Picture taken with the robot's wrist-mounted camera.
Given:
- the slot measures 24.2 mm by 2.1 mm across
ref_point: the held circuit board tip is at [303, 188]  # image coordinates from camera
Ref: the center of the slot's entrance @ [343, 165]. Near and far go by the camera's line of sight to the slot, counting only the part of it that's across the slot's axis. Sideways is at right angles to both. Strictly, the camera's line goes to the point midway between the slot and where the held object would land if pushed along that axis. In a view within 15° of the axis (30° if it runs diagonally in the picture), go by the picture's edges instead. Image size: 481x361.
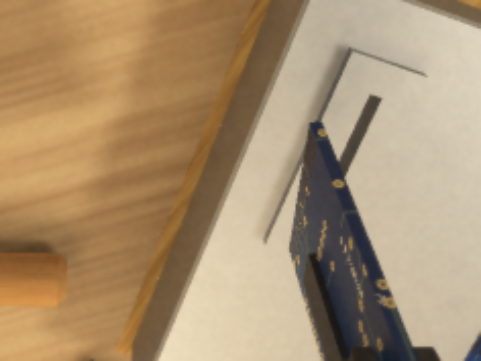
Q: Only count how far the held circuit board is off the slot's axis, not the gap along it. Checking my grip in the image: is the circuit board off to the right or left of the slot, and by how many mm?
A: Left, 7 mm

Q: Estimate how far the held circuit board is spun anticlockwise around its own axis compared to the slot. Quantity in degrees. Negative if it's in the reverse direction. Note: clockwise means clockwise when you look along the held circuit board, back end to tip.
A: 19.7

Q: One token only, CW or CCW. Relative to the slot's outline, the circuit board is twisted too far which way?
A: CCW

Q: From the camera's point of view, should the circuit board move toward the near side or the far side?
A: Toward the far side.

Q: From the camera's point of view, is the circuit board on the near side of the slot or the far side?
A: The near side.

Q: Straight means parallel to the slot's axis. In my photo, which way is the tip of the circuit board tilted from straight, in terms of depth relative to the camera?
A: Toward the camera

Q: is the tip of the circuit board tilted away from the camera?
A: no

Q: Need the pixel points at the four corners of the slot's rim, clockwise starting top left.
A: [370, 93], [382, 98], [319, 231], [307, 228]

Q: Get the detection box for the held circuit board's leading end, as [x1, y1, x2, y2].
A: [288, 120, 321, 248]

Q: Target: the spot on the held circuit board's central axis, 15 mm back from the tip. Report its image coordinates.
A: [334, 278]

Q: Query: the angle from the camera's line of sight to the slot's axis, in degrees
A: 28.5°

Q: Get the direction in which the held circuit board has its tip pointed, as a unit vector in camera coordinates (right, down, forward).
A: [-0.12, -0.62, 0.77]

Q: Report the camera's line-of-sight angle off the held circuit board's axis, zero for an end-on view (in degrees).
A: 47.9°

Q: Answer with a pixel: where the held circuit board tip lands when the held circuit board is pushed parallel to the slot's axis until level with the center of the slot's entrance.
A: [285, 140]

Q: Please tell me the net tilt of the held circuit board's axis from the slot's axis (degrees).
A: 19.0°
